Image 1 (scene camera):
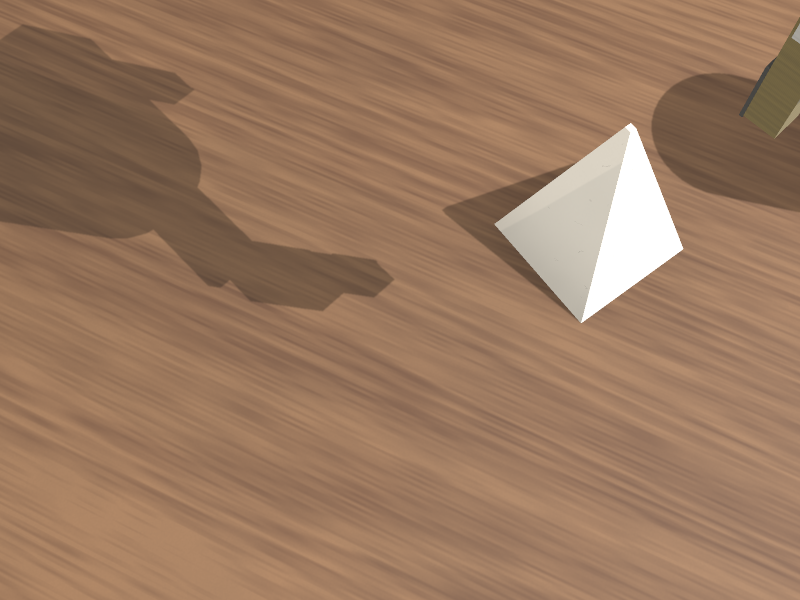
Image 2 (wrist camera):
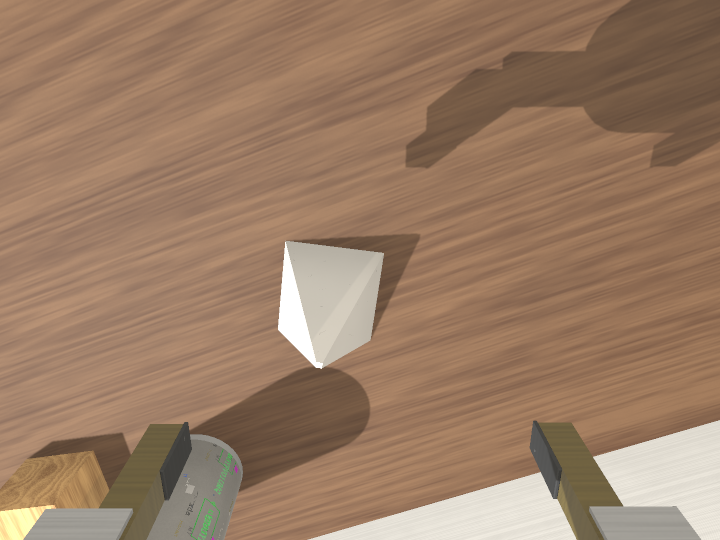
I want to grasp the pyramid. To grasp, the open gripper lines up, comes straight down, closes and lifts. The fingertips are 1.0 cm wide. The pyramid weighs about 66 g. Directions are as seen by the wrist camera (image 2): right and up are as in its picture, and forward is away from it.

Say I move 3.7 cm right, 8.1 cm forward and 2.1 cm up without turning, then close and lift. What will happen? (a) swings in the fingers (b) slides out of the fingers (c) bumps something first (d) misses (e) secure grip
c

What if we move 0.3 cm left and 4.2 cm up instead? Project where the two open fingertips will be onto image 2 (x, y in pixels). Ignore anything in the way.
(181, 290) and (521, 288)

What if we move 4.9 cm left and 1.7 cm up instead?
(20, 376) and (361, 375)

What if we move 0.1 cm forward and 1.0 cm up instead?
(191, 400) and (529, 399)

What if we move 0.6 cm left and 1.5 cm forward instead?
(187, 420) and (496, 418)

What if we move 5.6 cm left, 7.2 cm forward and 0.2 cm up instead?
(115, 375) and (344, 374)

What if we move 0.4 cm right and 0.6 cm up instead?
(205, 416) and (546, 414)

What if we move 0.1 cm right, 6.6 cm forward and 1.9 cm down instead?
(246, 429) and (481, 428)

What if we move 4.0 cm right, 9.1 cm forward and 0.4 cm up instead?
(340, 364) and (550, 363)
